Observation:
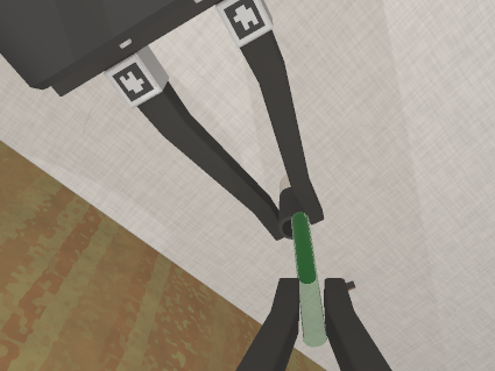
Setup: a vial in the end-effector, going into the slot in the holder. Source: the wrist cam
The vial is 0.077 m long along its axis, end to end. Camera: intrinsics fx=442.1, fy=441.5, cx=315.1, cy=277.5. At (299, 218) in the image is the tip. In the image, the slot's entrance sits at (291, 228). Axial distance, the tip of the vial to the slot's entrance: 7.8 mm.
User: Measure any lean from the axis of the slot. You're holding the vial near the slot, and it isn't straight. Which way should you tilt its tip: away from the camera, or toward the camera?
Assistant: away
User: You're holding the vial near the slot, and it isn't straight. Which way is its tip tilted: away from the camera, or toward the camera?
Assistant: toward
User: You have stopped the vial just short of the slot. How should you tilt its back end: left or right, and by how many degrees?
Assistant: Left, 3°
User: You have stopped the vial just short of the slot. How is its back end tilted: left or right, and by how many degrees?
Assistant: Right, 3°
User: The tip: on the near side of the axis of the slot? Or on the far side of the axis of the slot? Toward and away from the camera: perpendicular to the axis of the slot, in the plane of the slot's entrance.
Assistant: near side
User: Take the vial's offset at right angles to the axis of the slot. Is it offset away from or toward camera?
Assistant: Toward
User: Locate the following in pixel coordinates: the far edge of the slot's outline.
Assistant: (292, 236)
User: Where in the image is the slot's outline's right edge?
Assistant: (301, 228)
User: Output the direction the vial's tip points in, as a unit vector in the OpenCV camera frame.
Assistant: [-0.10, -0.68, 0.73]
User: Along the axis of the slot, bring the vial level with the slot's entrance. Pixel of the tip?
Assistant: (299, 211)
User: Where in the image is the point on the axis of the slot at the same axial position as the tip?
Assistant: (291, 236)
